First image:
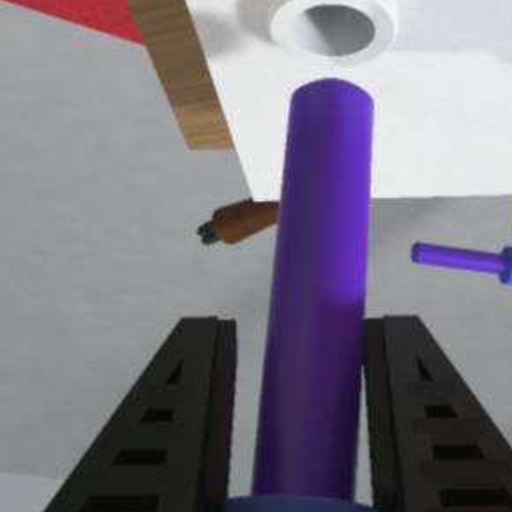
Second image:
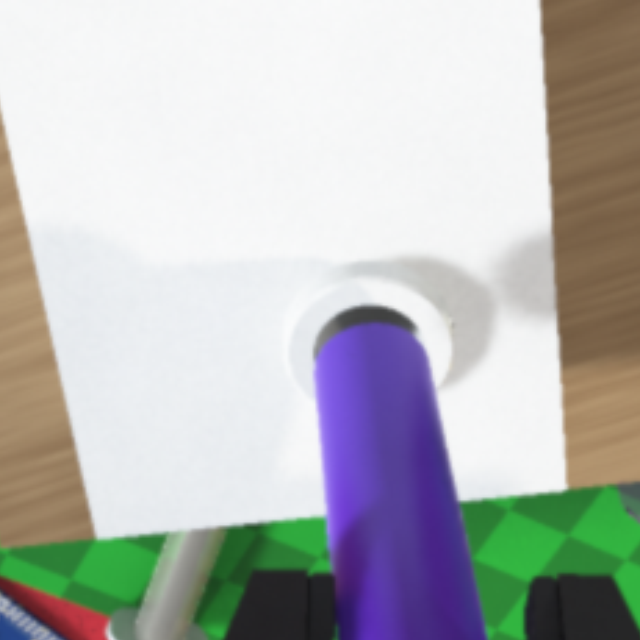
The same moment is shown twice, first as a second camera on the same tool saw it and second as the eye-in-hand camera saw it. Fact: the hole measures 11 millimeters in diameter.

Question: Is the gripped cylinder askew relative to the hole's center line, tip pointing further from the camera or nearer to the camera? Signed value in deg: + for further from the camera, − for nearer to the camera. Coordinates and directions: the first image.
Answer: 0
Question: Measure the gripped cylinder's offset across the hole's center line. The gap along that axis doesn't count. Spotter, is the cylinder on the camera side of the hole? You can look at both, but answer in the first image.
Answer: No
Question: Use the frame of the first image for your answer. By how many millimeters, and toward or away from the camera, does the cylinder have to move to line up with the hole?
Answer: 3.7 mm toward the camera.
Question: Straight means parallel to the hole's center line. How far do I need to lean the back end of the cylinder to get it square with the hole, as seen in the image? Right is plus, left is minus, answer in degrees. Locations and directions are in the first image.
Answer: 2°
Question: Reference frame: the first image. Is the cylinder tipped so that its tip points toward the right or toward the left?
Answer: Its tip points toward the right.
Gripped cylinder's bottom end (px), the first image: (332, 96)
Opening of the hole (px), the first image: (332, 31)
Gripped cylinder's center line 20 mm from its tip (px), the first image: (322, 239)
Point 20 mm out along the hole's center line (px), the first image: (329, 167)
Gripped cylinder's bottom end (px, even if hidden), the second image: (371, 365)
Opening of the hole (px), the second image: (369, 352)
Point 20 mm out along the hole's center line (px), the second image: (380, 485)
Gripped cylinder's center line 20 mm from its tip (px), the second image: (392, 509)
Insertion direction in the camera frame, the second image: [-0.03, -0.44, 0.90]
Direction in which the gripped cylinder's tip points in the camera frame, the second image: [-0.07, -0.44, 0.90]
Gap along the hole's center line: 7.6 mm
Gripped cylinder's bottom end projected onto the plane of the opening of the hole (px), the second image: (367, 320)
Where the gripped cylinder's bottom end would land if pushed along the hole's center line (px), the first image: (334, 48)
